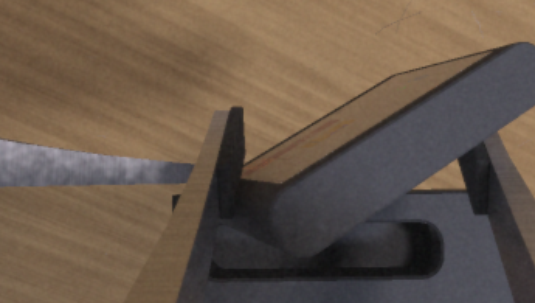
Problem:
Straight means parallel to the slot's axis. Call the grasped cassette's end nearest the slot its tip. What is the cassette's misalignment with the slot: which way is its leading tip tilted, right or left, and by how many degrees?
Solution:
Left, 18 degrees

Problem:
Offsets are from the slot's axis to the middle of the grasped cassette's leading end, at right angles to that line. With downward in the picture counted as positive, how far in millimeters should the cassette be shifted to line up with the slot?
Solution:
+20.4 mm

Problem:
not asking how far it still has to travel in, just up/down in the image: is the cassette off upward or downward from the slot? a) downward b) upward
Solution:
b

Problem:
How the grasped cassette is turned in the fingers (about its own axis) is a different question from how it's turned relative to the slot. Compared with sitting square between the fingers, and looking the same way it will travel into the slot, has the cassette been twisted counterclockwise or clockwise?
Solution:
counterclockwise

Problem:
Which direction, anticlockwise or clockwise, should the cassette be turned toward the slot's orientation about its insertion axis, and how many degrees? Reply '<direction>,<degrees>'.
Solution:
clockwise,29

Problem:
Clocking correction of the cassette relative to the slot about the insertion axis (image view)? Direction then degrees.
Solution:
CW 29 deg

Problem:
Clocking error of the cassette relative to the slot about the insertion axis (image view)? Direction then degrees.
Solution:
CCW 29 deg
